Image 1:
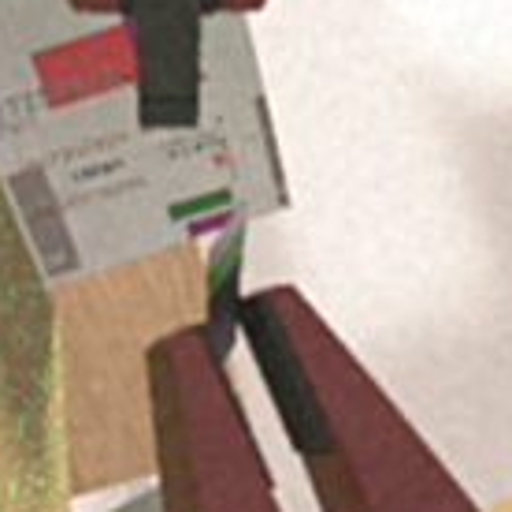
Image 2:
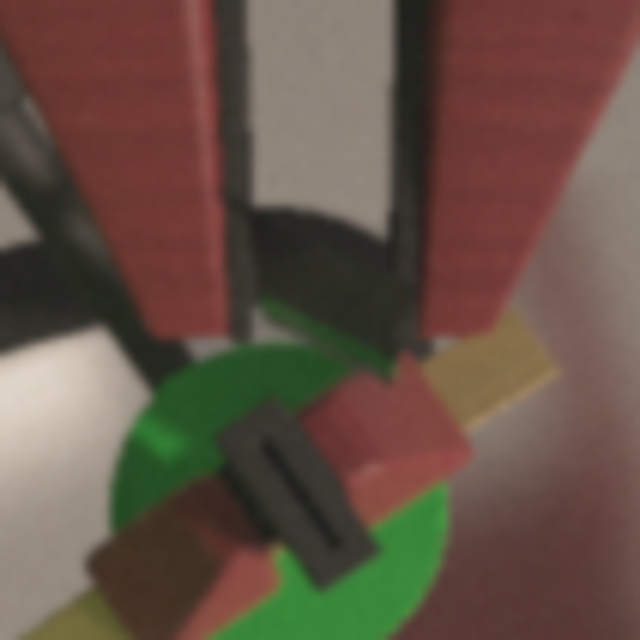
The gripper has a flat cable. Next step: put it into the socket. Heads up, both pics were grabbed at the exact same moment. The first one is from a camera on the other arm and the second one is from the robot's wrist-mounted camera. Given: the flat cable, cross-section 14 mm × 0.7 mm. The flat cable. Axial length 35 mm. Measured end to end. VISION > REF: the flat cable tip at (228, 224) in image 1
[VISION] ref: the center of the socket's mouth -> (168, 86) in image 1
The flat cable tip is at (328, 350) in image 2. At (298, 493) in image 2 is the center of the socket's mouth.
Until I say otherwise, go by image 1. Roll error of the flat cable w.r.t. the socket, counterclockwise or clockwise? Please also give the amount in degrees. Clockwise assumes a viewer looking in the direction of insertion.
28° counterclockwise

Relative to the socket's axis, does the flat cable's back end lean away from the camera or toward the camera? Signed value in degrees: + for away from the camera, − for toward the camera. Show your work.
Leading end at (228, 224)
30 mm back along its center line: (221, 351)
If it were straight, that would be at (219, 342)
The difference has a component of 9.0 px toward the camera
At about 4.33 px/mm, that's 9.0 / 4.33 = 2.1 mm
Its back end leans asin(2.1 / 30) = 4° that way, so its leading end points away from the camera
=> -4

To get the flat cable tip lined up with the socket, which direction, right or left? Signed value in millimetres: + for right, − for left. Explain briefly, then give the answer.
Leading end at (228, 224), socket at (168, 86)
Gap along the axis ≈ 19.8 mm
Pushed straight in, it lands at (234, 124)
Its miss has a component of 67.4 px right
Scale that way ≈ 6.92 px/mm
Offset = 67.4 / 6.92 = 9.7 mm
=> -9.7

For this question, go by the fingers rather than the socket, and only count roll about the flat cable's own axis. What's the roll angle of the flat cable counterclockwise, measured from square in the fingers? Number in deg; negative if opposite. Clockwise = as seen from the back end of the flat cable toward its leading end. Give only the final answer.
-29

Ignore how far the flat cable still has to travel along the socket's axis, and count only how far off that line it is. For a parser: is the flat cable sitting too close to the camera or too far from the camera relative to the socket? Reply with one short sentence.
It is too close to the camera.

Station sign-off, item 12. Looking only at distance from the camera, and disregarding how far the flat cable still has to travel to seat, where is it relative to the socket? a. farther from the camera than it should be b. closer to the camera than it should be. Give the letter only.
b
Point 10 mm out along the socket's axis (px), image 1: (168, 138)
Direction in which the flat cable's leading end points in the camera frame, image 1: [-0.01, -0.63, -0.78]
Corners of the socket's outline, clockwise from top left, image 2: (256, 443), (266, 436), (340, 543), (330, 549)
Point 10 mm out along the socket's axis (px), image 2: (300, 487)
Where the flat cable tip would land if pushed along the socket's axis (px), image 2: (320, 378)

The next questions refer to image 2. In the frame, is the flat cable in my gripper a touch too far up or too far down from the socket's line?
up
